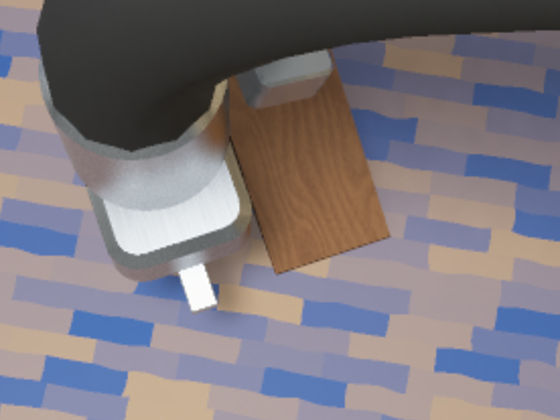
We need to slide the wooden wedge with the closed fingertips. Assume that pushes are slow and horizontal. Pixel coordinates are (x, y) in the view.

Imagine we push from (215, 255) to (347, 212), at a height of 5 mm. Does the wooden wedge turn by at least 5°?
Yes.
